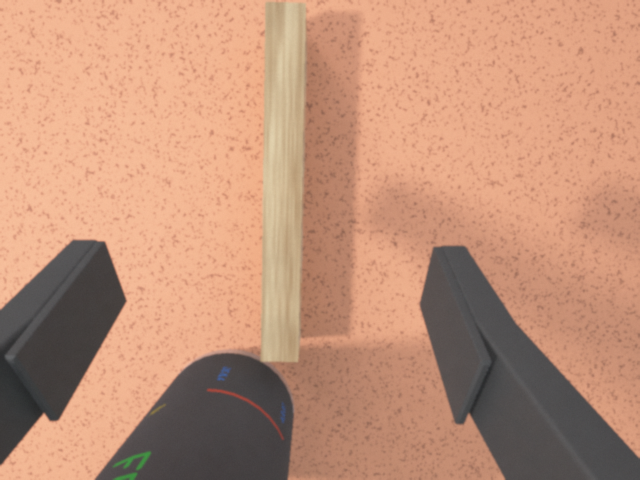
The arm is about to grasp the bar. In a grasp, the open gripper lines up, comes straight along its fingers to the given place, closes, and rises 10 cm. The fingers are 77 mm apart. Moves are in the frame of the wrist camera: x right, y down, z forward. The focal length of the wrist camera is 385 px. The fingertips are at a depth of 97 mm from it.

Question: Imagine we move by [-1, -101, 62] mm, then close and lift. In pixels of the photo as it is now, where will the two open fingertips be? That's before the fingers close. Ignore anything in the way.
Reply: [194, 13] and [380, 18]

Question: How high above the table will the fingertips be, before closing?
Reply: 25 mm

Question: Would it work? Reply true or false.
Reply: true

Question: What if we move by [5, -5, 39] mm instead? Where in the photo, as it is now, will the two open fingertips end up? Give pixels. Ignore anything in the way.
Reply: [190, 249] and [408, 252]

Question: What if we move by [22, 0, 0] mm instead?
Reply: [204, 271] and [511, 276]

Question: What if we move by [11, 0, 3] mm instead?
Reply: [166, 271] and [464, 275]

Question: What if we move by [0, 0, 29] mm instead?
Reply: [164, 264] and [401, 268]

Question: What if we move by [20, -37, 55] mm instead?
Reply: [242, 166] and [437, 170]

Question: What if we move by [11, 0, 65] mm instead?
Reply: [226, 259] and [410, 261]

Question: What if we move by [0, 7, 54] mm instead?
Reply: [190, 279] and [387, 281]
